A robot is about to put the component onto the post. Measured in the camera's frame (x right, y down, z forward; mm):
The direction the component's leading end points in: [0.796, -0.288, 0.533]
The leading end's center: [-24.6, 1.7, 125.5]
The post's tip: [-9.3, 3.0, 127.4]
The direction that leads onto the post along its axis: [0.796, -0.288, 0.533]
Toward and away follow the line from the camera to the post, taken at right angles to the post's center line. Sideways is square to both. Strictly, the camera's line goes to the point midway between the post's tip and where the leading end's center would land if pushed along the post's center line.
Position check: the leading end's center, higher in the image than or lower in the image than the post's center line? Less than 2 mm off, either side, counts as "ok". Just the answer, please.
higher
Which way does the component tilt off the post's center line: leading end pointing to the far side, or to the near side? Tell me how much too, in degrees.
0.0°
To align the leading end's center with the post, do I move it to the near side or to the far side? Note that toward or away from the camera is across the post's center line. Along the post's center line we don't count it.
near side
